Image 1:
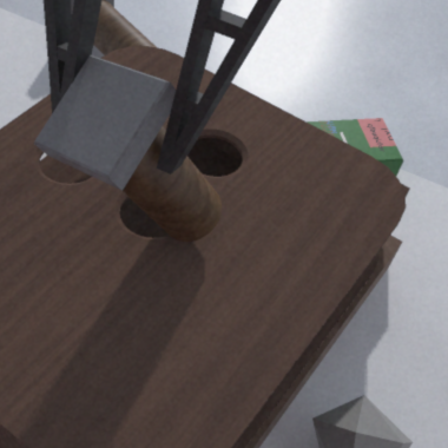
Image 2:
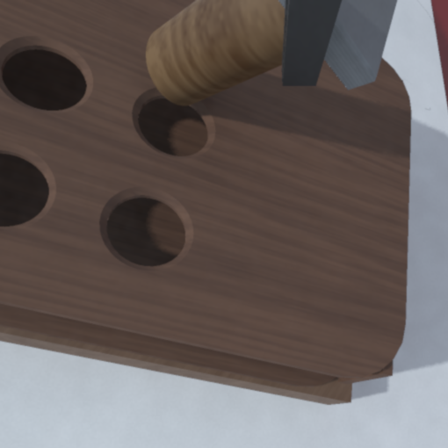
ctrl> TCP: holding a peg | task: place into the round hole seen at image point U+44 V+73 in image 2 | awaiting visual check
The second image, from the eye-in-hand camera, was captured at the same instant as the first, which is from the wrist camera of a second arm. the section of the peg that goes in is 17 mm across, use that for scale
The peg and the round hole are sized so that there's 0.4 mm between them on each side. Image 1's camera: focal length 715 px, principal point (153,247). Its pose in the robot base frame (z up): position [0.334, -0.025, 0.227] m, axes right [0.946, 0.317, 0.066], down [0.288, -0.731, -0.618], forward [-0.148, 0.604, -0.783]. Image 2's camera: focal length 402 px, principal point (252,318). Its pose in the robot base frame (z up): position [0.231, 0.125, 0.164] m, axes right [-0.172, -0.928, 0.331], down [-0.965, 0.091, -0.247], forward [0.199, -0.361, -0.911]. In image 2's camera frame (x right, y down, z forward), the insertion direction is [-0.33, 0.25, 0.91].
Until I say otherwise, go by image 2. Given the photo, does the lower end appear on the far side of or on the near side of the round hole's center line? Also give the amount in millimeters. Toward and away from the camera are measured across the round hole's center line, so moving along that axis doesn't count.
5.2 mm to the far side
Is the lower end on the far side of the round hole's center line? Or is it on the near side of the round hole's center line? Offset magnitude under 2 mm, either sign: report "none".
Far side
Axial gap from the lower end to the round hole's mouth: 3.6 mm
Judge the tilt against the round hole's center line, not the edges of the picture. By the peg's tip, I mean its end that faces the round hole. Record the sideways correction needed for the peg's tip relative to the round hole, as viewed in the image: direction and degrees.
Right, 24.0°
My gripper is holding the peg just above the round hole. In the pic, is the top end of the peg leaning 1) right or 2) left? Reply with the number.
1
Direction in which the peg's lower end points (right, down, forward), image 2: [-0.69, -0.13, 0.72]
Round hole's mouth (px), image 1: (213,152)
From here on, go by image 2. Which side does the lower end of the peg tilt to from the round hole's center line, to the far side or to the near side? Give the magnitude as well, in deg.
22.1° to the far side
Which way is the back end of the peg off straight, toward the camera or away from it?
Toward the camera, by 22.1°.
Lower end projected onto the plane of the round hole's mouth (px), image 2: (170,81)
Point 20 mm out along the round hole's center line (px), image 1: (223,100)
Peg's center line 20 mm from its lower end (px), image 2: (224,40)
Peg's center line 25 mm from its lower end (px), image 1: (155,173)
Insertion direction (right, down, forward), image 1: [-0.07, 0.62, 0.78]
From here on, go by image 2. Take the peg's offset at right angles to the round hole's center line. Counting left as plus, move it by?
28.8 mm
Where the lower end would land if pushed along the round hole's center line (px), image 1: (193,224)
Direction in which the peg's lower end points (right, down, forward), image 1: [0.42, 0.37, 0.83]
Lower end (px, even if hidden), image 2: (172,70)
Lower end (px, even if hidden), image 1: (194,215)
